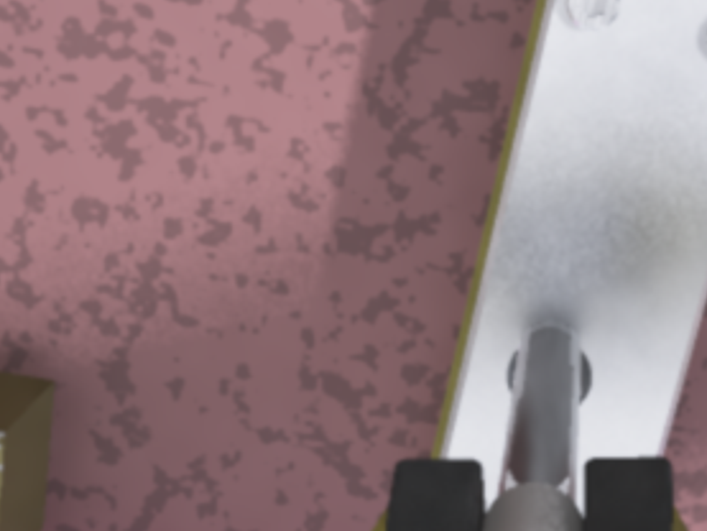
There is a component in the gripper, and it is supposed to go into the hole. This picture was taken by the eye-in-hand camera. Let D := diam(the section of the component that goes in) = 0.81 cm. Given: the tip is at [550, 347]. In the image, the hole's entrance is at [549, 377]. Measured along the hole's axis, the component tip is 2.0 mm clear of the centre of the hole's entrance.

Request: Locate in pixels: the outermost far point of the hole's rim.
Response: [545, 416]

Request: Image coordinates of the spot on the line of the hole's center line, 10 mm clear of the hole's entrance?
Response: [546, 406]

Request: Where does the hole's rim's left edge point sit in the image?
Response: [506, 373]

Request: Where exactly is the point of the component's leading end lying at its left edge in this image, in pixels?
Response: [522, 344]

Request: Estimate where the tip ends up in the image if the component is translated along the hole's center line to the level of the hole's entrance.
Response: [550, 342]

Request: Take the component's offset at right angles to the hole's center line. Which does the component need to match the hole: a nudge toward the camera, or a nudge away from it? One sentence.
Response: It needs a nudge away from the camera.

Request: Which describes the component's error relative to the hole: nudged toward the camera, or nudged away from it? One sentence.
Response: It's nudged toward the camera.

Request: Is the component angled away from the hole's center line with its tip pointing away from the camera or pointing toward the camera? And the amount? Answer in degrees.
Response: 0 degrees

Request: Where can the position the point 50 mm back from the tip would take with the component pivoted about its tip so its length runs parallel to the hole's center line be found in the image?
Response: [532, 527]

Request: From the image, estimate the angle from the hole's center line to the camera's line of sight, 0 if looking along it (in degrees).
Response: 22 degrees
